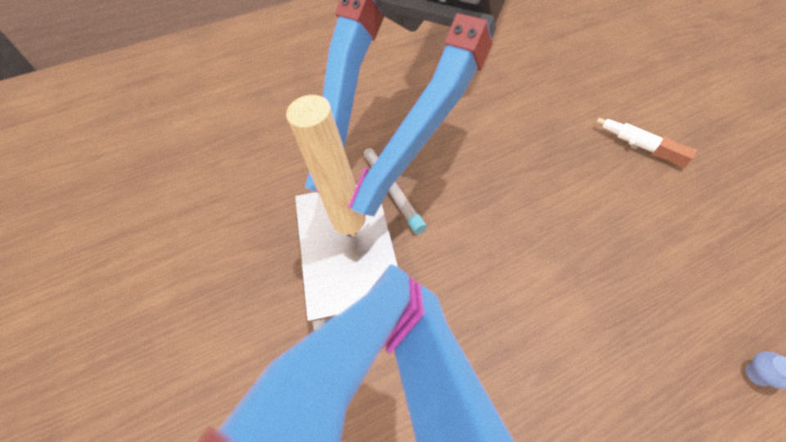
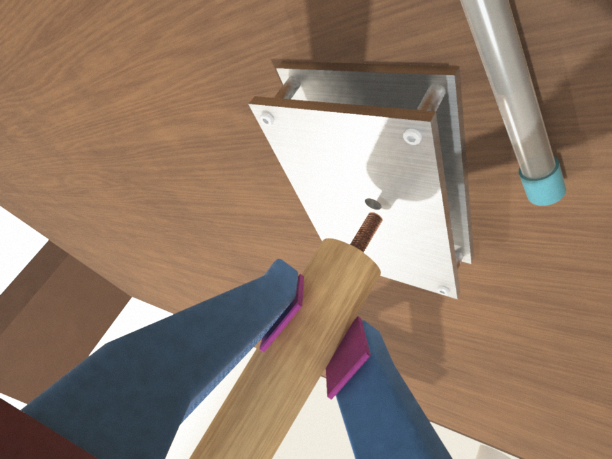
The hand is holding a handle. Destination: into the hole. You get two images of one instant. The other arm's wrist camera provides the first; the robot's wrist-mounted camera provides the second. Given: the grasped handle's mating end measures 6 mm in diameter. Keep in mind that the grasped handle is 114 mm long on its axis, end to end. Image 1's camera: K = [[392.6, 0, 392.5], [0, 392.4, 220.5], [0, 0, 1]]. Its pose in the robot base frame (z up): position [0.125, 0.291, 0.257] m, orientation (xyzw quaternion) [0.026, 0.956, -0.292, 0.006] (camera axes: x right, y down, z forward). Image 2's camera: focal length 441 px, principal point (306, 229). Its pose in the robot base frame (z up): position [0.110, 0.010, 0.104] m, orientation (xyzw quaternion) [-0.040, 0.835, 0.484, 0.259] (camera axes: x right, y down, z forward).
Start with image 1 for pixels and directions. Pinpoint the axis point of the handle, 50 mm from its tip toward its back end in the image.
(338, 191)

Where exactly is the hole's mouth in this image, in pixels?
(350, 232)

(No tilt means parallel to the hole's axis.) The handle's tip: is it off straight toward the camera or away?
Away, by 2°.

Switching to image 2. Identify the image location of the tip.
(375, 216)

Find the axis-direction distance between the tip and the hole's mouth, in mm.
3 mm

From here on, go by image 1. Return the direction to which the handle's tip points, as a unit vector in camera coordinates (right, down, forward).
[0.09, 0.51, 0.86]

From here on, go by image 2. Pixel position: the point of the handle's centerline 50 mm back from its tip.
(302, 338)

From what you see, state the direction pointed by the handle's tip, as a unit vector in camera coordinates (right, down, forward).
[0.52, -0.79, 0.32]

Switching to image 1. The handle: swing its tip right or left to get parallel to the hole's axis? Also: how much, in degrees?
Left, 5°

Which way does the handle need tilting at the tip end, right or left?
Left

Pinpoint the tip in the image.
(353, 232)

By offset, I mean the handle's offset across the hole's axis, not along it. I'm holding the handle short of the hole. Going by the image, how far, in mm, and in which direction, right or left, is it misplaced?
2 mm, right

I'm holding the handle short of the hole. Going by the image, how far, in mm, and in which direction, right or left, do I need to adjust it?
2 mm, left

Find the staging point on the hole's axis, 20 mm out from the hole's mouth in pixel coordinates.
(347, 217)

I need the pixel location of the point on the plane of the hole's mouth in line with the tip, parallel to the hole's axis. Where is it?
(354, 235)

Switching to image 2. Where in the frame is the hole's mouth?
(373, 204)

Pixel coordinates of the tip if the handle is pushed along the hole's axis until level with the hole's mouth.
(379, 209)

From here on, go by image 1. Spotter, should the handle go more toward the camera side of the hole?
No

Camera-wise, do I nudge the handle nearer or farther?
farther

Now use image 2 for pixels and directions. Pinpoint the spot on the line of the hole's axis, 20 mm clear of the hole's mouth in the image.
(348, 248)

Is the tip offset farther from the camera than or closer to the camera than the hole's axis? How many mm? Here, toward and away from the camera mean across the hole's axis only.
Farther, 1 mm

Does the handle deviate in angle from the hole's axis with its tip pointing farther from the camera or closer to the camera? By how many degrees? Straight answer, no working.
Closer, 4°

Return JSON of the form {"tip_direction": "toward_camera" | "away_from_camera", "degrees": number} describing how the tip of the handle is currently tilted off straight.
{"tip_direction": "toward_camera", "degrees": 4}
